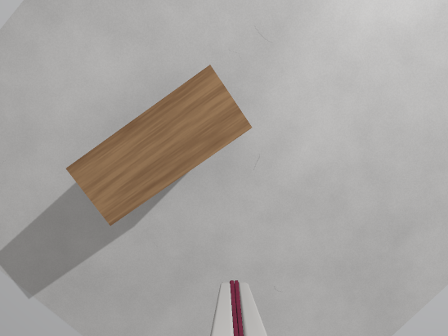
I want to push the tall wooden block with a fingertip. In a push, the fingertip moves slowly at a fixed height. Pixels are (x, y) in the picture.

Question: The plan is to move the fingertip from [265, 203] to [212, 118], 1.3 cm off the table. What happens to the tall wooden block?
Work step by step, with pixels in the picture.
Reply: In the picture, it goes mostly up.
The center of mass is at [167, 141]. Projected to the push's height, it's at [171, 138].
The push's line passes right of the center of mass.
Pushing up, right of the center of mass, turns it counterclockwise.
Answer: It slides, and turns counterclockwise by about 20° (seen from above).
